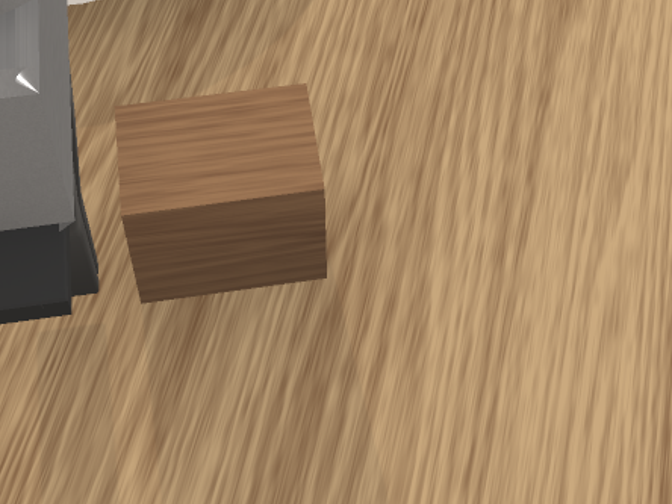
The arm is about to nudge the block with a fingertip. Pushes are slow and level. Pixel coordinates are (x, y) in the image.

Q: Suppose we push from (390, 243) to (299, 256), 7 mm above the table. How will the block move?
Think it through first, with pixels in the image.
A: In the image, it goes mostly left.
The center of mass is at (223, 194). Projected to the push's height, it's at (226, 221).
The push's line passes below the center of mass.
Pushing left, below the center of mass, turns it clockwise.
Answer: It slides, and turns clockwise by about 10° (seen from above).
